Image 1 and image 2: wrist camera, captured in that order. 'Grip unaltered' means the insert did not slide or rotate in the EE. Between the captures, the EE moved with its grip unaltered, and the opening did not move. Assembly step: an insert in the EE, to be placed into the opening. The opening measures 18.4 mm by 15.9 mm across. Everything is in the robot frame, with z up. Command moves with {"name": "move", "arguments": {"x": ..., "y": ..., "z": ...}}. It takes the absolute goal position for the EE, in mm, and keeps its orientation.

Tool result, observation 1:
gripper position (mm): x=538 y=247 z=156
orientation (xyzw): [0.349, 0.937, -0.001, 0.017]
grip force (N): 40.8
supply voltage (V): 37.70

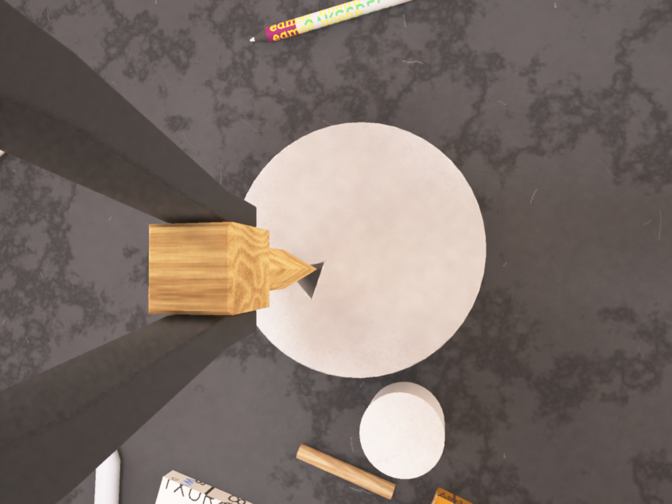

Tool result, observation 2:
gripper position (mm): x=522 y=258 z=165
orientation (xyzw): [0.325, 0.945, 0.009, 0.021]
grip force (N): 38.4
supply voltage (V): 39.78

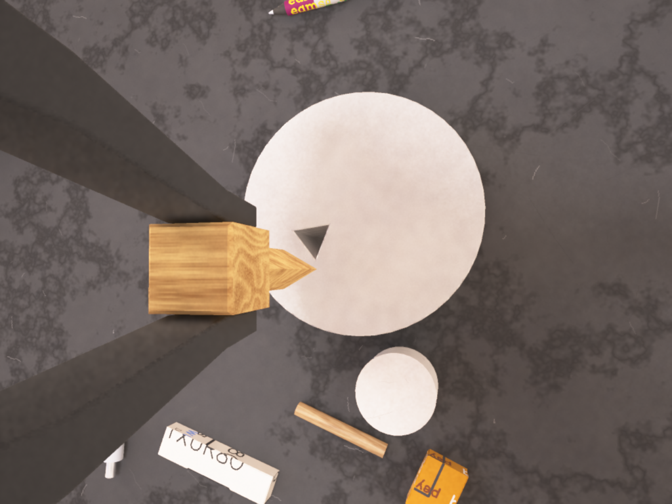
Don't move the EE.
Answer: {"name": "move", "arguments": {"x": 522, "y": 258, "z": 165}}
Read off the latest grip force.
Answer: 38.4 N
